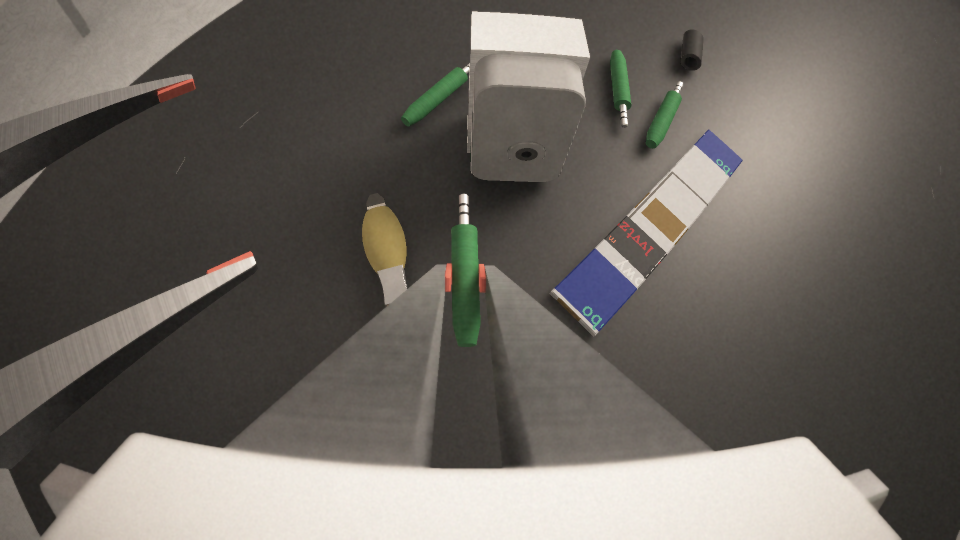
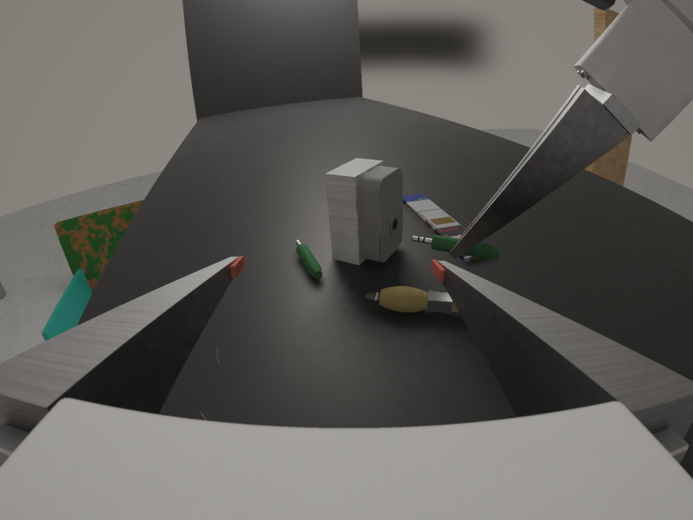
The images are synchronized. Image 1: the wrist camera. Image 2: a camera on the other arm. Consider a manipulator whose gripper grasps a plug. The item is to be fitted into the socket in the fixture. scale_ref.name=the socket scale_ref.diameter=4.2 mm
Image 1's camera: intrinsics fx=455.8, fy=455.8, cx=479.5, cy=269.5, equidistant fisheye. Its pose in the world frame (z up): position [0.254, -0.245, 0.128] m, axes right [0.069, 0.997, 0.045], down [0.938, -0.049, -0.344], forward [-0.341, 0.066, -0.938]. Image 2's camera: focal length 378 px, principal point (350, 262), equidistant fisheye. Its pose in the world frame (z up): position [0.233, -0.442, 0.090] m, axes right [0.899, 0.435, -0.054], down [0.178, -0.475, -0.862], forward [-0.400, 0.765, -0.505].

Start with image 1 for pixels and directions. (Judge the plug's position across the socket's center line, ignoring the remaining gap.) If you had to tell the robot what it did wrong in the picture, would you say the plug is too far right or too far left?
I'd say it's too far left.
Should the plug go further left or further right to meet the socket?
right
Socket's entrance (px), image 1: (526, 154)
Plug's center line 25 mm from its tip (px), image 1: (464, 258)
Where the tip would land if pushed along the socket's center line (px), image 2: (379, 231)
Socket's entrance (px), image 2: (395, 224)
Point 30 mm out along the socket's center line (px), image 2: (435, 232)
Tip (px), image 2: (412, 238)
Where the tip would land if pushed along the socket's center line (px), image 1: (464, 144)
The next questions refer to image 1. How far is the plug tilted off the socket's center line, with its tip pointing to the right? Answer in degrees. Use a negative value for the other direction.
-2
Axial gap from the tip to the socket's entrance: 22.8 mm
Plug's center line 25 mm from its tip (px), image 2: (450, 244)
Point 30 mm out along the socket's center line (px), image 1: (530, 221)
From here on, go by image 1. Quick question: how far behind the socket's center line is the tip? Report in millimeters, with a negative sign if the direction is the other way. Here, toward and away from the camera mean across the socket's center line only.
-7.4
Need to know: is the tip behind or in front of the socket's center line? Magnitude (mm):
7.4 mm in front
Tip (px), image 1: (463, 195)
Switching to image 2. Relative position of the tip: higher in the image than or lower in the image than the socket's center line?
Lower
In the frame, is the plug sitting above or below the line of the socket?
Below
